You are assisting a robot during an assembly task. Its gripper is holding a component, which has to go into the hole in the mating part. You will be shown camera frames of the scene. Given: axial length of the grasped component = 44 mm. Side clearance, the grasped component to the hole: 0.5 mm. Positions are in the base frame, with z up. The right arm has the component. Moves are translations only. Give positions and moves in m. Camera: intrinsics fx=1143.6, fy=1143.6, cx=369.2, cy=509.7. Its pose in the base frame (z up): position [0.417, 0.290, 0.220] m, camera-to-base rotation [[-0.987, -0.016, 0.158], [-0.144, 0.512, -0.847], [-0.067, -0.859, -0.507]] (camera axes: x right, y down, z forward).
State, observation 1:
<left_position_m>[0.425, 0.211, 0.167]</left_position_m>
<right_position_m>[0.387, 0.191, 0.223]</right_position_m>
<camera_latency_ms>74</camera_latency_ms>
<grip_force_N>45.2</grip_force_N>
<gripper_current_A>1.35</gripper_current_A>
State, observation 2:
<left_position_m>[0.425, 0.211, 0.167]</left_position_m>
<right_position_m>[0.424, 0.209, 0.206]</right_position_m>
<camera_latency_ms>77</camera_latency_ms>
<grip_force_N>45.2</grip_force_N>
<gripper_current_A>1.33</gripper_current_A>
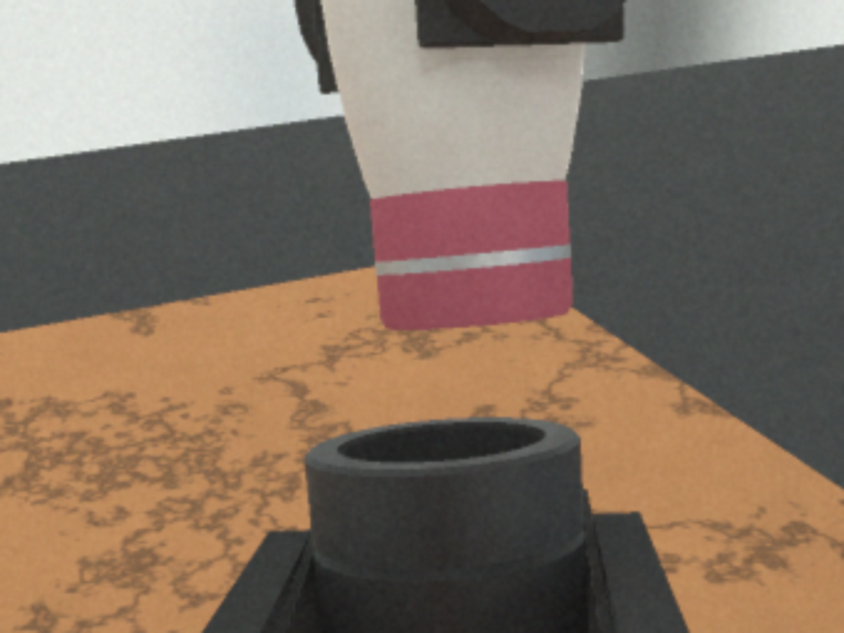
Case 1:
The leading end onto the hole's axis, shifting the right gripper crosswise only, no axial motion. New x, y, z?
[0.427, 0.208, 0.206]
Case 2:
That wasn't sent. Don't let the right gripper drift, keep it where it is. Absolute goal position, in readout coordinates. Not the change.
[0.424, 0.209, 0.206]
